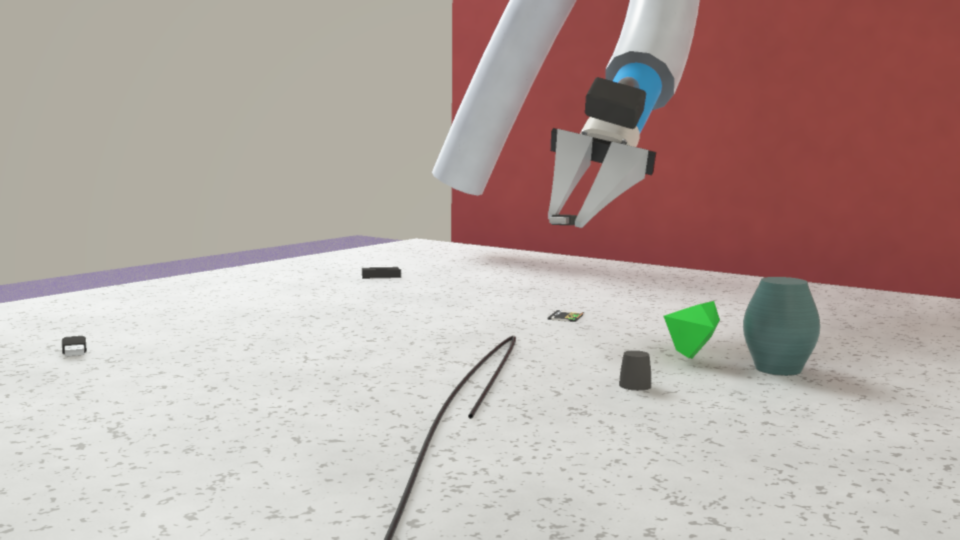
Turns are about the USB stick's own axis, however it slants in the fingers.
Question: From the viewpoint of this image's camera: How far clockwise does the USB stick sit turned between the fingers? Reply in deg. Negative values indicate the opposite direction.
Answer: -12
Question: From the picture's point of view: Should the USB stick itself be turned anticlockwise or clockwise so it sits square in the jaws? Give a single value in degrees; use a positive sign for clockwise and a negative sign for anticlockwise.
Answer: 12
